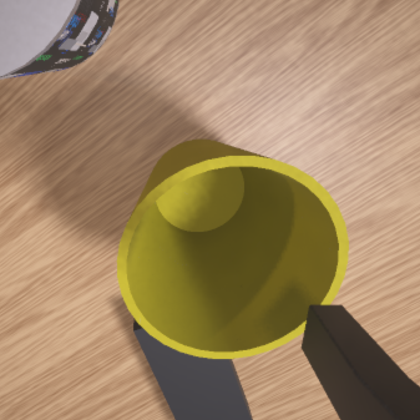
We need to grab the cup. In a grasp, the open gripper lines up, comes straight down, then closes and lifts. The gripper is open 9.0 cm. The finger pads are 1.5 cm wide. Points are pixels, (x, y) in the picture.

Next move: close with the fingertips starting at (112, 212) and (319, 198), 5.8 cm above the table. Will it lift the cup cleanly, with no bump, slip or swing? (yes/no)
yes
